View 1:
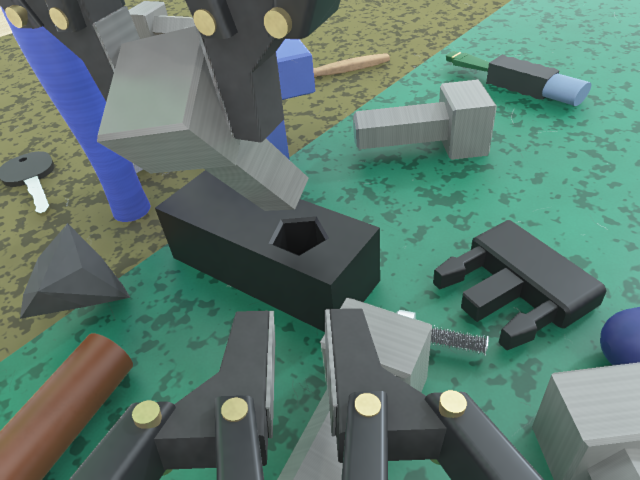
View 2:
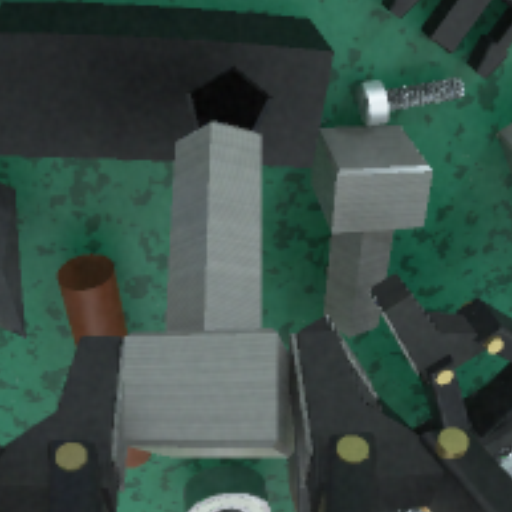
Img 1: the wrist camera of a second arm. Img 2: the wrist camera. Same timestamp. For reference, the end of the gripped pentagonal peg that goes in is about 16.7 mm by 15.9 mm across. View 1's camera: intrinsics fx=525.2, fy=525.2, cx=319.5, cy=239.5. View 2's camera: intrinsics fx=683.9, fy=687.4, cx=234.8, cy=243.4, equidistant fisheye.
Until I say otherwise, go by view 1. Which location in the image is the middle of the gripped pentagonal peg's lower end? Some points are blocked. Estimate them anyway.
(284, 189)
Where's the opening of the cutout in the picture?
(298, 234)
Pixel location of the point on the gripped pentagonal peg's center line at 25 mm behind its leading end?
(239, 153)
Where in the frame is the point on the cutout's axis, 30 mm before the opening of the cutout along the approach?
(287, 155)
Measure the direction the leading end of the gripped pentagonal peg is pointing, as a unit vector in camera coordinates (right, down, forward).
[0.42, 0.30, 0.86]
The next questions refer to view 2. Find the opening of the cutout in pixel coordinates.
(228, 109)
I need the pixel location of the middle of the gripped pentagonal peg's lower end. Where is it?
(220, 140)
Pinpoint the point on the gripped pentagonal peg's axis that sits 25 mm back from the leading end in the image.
(217, 261)
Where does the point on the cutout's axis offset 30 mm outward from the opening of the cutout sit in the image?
(247, 178)
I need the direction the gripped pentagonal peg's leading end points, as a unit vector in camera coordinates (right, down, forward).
[0.01, -0.93, 0.37]
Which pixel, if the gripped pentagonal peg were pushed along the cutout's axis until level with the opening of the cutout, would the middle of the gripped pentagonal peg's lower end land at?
(213, 106)
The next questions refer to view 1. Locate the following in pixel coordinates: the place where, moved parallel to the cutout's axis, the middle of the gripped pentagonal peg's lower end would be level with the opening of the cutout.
(291, 229)
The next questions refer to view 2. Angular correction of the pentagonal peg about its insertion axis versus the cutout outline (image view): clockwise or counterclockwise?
clockwise
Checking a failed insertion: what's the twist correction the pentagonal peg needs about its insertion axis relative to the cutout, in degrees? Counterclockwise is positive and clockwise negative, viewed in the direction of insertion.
-19°
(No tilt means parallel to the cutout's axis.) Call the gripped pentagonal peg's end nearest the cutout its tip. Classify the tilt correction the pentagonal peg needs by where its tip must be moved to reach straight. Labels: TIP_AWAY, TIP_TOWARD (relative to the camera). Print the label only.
TIP_AWAY
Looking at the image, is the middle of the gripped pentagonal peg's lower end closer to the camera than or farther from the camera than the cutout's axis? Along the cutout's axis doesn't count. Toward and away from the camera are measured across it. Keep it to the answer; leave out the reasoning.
closer
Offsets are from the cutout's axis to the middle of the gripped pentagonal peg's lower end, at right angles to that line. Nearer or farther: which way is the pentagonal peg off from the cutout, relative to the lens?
Nearer
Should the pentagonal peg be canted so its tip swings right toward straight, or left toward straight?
Left
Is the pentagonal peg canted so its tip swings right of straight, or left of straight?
Right
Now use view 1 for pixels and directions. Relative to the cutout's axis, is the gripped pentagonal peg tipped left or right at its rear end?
left
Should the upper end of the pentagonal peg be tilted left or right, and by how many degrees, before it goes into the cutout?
Right, 24 degrees
